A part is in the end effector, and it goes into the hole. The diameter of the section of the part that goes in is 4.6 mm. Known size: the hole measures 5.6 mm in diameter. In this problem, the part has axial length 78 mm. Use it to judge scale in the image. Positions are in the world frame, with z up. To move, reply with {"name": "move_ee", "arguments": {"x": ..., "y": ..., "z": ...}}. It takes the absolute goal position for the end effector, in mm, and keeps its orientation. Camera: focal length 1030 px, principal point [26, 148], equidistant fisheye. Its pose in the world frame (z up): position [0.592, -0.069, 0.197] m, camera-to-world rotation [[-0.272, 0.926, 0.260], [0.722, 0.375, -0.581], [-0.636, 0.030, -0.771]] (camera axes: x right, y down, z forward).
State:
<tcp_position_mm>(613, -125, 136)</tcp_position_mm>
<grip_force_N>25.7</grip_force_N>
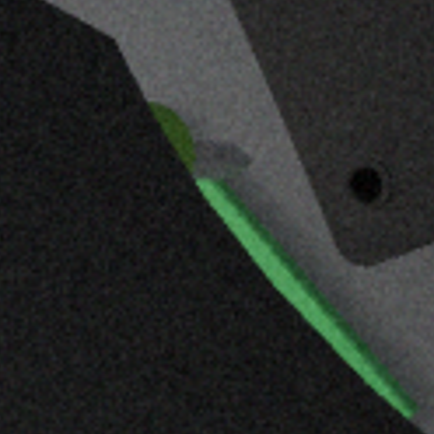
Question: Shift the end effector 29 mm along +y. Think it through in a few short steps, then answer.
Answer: Now at (613, -125, 136)
Move by (0, 29, 0)
x: 613 + 0 = 613
y: -125 + 29 = -96
z: 136 + 0 = 136
Answer: {"name": "move_ee", "arguments": {"x": 613, "y": -96, "z": 136}}
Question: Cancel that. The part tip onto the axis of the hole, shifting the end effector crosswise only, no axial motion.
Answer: {"name": "move_ee", "arguments": {"x": 618, "y": -123, "z": 136}}
